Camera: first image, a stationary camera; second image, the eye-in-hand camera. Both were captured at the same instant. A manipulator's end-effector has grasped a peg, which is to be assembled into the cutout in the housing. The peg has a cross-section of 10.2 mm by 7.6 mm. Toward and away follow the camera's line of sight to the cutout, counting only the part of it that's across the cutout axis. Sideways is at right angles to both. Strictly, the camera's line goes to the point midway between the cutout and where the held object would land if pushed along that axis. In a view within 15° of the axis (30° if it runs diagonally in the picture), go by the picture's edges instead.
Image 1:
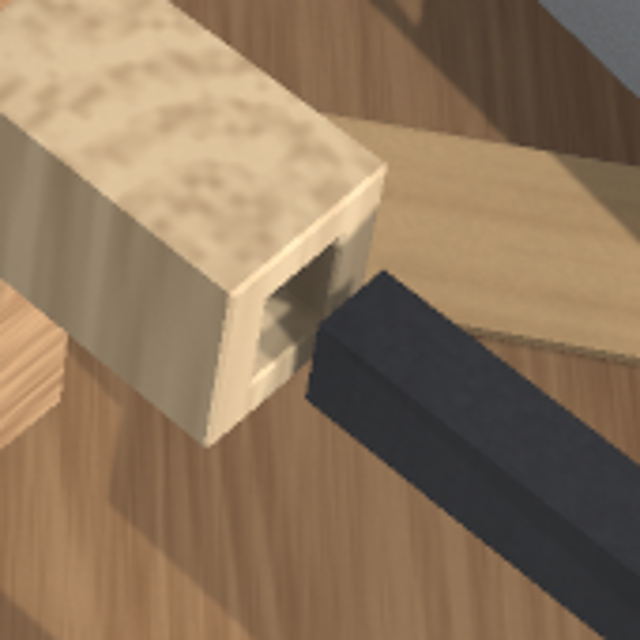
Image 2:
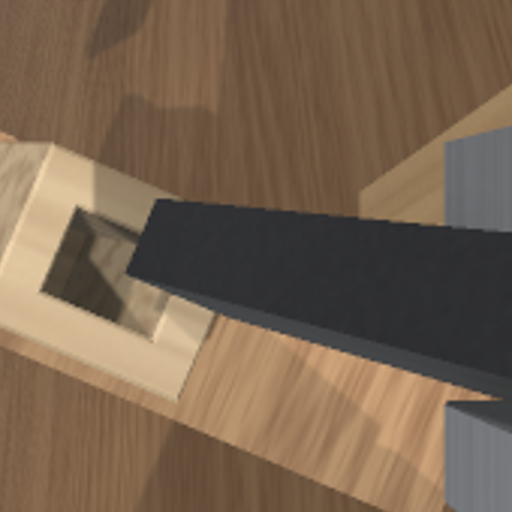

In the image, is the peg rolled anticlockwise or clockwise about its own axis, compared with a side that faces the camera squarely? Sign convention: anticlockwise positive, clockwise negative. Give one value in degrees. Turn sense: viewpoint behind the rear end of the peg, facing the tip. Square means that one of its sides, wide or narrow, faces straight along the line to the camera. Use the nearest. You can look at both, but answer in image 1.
-31

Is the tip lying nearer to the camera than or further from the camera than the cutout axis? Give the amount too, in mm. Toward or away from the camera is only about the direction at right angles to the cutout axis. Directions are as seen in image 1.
Further, 6 mm

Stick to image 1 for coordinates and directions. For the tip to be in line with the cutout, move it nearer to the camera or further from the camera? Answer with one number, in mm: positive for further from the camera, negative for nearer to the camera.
-6

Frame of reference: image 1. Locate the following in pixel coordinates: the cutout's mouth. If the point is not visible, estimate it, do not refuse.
(297, 309)

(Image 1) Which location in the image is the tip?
(343, 334)

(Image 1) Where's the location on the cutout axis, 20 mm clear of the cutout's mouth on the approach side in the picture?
(509, 476)

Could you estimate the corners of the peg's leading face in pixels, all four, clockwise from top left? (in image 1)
(318, 324), (383, 268), (367, 344), (304, 399)

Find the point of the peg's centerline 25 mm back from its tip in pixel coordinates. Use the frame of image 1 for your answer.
(609, 542)

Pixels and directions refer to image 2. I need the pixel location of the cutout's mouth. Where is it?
(116, 273)

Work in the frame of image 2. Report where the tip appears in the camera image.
(191, 257)

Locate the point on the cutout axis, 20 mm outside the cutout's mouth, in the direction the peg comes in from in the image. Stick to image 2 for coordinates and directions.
(212, 300)

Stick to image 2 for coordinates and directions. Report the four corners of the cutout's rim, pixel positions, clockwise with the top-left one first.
(78, 207), (189, 254), (153, 339), (42, 292)

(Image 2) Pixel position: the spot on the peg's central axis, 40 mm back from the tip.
(486, 318)

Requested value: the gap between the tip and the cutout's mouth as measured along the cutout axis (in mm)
2 mm

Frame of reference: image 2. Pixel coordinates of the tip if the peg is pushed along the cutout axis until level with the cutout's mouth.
(182, 255)

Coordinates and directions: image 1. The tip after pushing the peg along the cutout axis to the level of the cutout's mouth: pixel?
(324, 319)

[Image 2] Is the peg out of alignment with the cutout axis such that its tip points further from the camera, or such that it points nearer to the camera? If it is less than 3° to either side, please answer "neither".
neither
